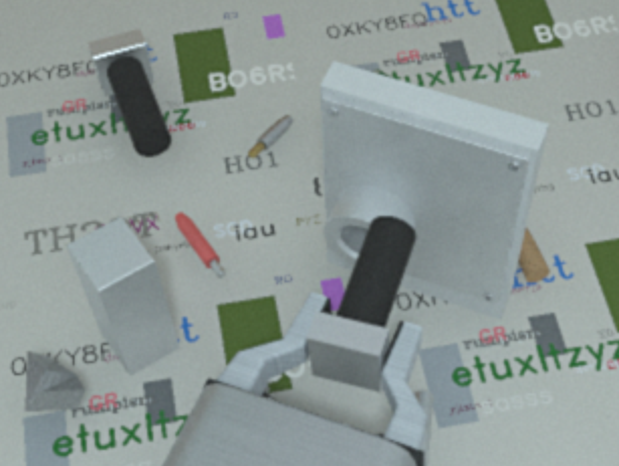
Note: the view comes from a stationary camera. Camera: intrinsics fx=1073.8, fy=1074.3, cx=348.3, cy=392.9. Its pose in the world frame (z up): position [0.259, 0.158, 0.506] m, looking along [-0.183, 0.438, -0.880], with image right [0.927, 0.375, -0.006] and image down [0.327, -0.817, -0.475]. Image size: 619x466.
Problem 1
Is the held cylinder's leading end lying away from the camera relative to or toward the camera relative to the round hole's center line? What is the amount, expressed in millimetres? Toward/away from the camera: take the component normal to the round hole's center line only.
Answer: toward, 33.5 mm
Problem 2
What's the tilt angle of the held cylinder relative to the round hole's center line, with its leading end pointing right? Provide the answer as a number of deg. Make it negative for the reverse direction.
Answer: -5
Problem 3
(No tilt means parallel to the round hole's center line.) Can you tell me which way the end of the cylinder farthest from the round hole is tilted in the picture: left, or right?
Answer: Right
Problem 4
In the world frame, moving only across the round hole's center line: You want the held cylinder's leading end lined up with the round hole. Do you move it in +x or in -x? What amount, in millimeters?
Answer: -x, 19.2 mm
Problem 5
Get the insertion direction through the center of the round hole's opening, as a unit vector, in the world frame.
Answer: [0.00, 1.00, 0.00]
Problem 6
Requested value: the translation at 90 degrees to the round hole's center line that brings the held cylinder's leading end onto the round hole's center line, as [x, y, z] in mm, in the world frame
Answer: [-19.2, 0.0, -29.7]
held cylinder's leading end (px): (393, 231)
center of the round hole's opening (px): (361, 244)
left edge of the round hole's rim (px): (339, 233)
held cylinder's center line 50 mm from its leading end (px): (362, 317)
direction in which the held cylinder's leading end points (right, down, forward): [0.30, -0.84, 0.45]
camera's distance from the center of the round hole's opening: 54.6 cm
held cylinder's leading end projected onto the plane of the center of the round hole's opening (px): (398, 219)
